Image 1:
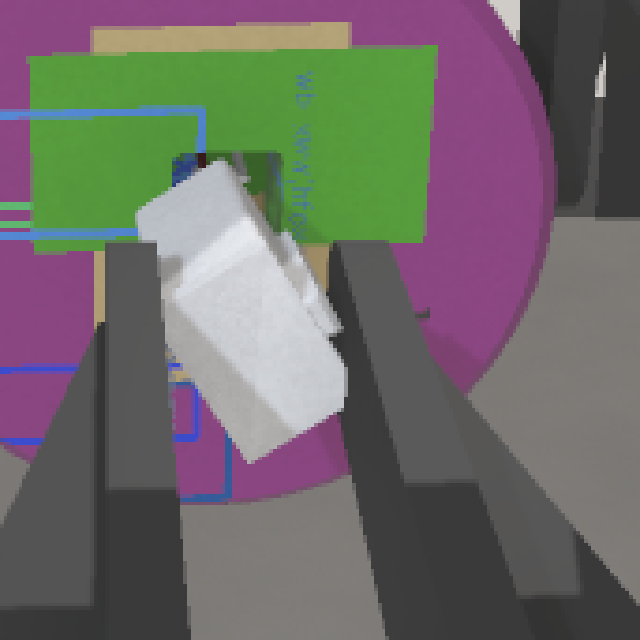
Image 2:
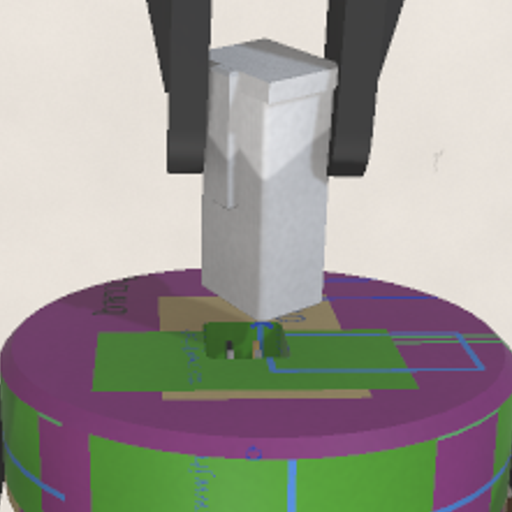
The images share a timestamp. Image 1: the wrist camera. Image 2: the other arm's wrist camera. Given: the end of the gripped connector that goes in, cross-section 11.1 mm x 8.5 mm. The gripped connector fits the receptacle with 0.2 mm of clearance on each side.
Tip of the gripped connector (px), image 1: x=214, y=240
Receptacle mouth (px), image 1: x=226, y=216
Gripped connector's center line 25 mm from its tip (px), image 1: x=255, y=352
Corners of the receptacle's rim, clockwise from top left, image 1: x=172, y=153, x=284, y=150, x=279, y=278, x=170, y=280
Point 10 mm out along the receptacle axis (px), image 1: x=240, y=273
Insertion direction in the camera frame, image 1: [0.00, -0.42, 0.91]
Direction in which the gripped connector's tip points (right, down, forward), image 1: [0.00, -0.27, 0.96]
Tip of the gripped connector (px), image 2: x=260, y=294
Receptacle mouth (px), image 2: x=245, y=339
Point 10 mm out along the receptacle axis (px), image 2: x=246, y=251
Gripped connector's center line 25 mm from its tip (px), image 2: x=267, y=66
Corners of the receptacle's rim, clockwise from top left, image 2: x=201, y=322, x=280, y=321, x=292, y=358, x=206, y=359
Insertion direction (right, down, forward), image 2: [0.03, 0.95, 0.32]
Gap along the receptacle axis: 5.4 mm
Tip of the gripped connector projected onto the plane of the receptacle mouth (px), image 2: x=259, y=341
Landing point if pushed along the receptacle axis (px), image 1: x=207, y=210
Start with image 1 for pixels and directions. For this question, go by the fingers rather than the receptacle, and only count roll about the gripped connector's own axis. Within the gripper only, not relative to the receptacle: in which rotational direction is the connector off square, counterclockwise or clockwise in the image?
Counterclockwise
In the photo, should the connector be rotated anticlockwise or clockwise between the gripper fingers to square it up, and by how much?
It should be rotated 32° clockwise between the fingers.
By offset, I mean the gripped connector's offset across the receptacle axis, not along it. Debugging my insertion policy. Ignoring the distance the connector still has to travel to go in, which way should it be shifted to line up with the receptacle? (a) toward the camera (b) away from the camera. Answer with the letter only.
b
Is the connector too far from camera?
No
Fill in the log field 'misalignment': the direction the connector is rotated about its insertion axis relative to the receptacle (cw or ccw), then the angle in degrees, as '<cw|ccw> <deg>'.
ccw 32
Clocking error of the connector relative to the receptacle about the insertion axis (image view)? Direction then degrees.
CCW 32 deg
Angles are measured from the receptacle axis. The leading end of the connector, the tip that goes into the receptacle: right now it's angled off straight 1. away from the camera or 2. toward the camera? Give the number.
1
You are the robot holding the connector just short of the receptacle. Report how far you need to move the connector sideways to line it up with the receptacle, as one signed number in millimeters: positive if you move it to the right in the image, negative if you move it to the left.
+1.4 mm
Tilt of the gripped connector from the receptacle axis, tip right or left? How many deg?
Left, 2 degrees
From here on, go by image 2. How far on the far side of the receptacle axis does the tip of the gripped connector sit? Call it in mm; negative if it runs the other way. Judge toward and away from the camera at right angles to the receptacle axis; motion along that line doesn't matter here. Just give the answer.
-0.4
